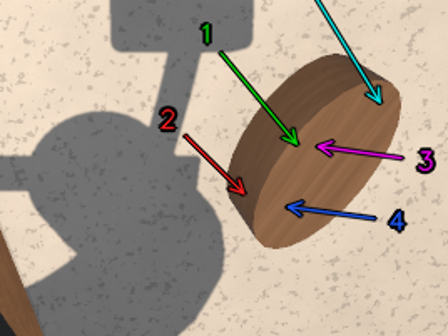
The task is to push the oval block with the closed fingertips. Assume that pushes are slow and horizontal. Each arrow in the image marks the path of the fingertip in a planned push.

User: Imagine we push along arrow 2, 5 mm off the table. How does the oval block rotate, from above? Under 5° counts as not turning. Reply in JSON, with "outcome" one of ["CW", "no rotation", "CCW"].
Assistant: {"outcome": "CCW"}
